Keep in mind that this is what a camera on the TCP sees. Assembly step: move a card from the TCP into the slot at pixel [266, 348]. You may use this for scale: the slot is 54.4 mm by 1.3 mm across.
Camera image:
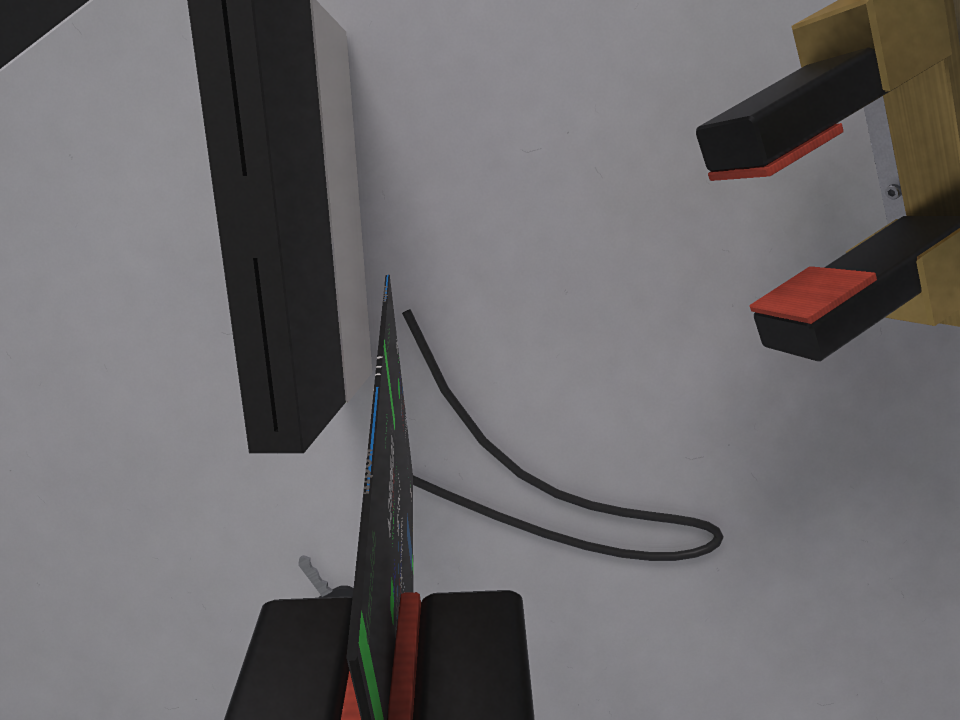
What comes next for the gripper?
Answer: Tilt the card's back end 9 degrees left and 14 degrees up in the image, pivoting on its tip. Move the card 48.6 mm left and 2.2 mm down in the image. Then guide it straight in.
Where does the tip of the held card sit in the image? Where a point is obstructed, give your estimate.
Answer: (400, 383)
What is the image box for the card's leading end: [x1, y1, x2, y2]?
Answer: [386, 280, 412, 468]
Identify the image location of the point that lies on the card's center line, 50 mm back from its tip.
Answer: (395, 550)
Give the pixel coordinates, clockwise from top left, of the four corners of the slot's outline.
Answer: (253, 261), (257, 261), (277, 428), (273, 428)
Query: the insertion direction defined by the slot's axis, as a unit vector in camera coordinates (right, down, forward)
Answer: [0.05, -0.25, 0.97]
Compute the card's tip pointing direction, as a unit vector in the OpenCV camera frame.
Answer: [-0.10, -0.48, 0.87]
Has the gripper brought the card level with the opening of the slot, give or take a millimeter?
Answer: No
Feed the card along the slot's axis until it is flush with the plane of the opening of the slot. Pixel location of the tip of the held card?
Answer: (424, 343)
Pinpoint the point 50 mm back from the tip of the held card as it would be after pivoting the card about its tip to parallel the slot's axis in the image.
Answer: (339, 483)
